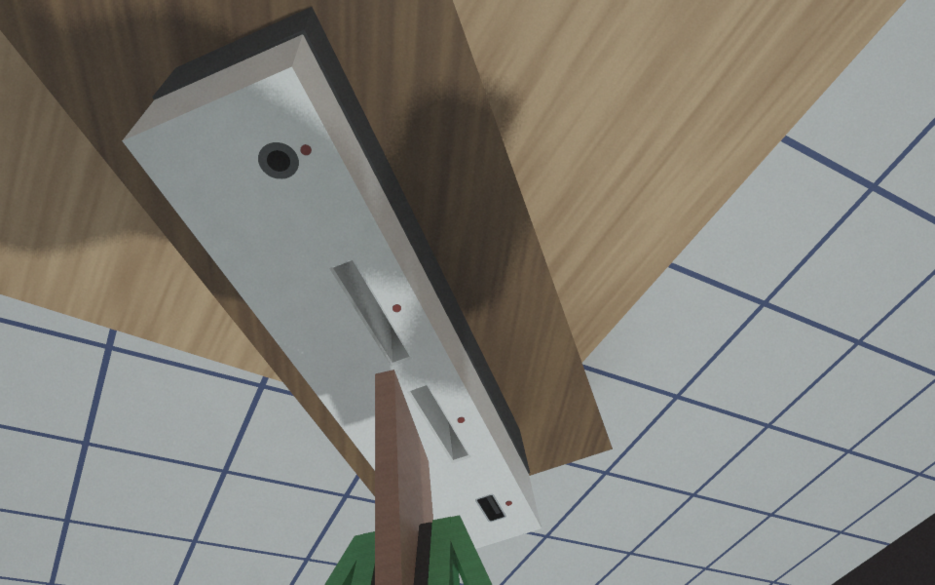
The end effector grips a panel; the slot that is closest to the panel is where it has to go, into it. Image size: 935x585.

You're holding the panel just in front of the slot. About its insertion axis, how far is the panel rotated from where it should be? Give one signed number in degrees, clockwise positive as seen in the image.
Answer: +9°
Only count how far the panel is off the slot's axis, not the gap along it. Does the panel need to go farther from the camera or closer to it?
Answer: Closer to the camera, by 12.5 mm.
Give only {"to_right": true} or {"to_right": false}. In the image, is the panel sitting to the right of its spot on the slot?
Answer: {"to_right": true}
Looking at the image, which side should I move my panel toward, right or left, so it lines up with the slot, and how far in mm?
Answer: Left, 5.9 mm
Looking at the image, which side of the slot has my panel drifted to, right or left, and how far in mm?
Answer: Right, 5.9 mm
